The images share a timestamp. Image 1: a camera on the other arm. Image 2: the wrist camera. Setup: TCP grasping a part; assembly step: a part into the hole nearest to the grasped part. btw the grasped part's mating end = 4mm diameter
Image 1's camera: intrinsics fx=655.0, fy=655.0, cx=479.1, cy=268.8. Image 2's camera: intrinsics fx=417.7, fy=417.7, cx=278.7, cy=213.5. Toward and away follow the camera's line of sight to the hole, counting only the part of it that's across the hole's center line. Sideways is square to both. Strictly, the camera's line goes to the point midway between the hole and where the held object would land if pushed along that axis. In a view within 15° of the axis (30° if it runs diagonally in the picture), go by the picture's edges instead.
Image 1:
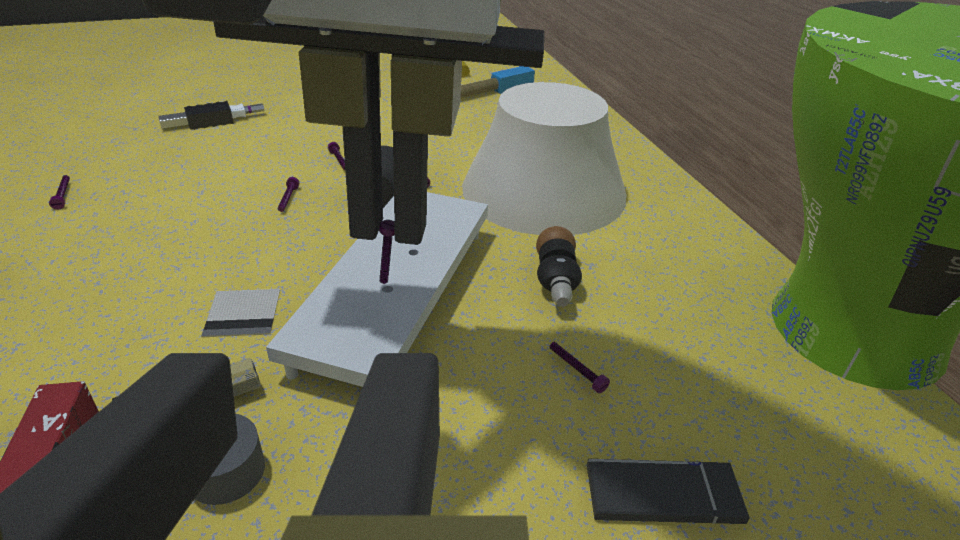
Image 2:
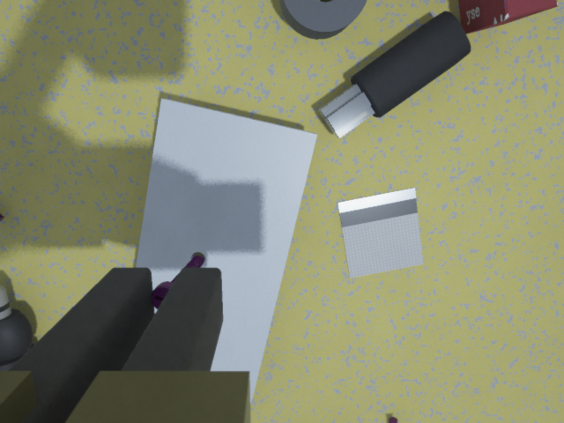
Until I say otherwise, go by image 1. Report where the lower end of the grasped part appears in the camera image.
(383, 281)

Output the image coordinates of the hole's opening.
(387, 289)

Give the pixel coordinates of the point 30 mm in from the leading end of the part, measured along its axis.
(388, 226)

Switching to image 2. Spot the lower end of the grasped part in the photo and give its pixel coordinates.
(198, 260)

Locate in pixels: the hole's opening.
(198, 258)

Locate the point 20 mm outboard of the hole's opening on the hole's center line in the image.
(187, 282)

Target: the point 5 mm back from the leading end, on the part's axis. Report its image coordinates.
(194, 265)

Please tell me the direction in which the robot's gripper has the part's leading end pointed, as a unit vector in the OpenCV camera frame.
[0.10, -0.22, 0.97]

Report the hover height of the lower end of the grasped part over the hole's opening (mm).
5.7 mm

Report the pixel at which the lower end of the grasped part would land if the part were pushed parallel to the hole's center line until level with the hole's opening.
(201, 254)

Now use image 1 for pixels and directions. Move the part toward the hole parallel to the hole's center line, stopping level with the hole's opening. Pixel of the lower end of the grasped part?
(384, 291)

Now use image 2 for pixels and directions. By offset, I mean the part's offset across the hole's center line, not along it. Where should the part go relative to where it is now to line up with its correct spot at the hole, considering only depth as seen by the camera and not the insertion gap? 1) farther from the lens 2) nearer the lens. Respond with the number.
1

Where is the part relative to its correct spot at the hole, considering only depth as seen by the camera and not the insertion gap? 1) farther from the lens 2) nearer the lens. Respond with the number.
2

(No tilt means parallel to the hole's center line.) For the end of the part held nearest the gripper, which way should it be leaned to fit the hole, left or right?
right
